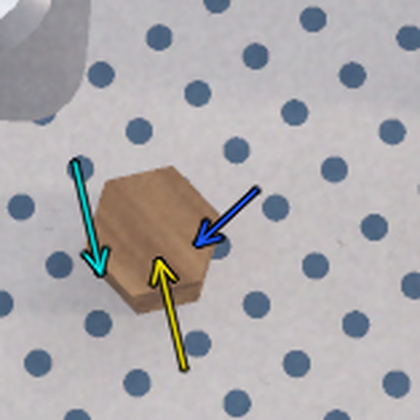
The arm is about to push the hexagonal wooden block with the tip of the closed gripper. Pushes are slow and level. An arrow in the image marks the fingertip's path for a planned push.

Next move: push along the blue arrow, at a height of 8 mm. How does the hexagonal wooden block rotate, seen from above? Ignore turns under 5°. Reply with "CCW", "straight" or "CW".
CW
